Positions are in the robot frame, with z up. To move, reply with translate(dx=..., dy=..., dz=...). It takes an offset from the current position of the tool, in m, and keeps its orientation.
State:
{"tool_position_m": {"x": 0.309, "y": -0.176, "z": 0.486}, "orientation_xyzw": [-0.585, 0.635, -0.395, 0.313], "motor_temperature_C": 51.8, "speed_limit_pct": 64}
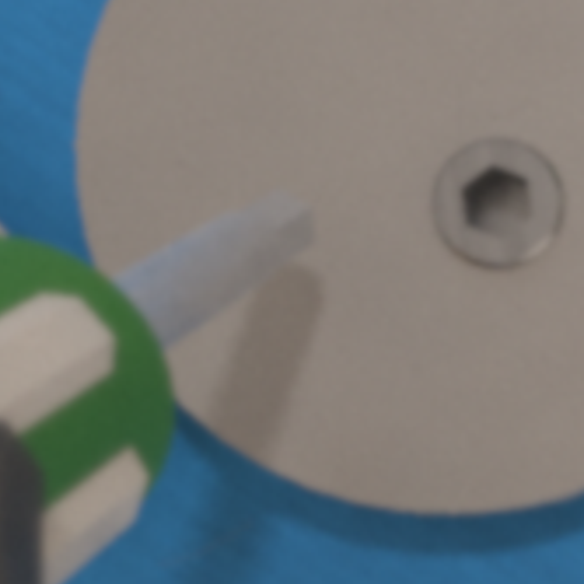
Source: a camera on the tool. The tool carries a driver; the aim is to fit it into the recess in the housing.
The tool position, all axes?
{"x": 0.309, "y": -0.176, "z": 0.486}
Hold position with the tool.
translate(dx=0.000, dy=0.000, dz=0.000)
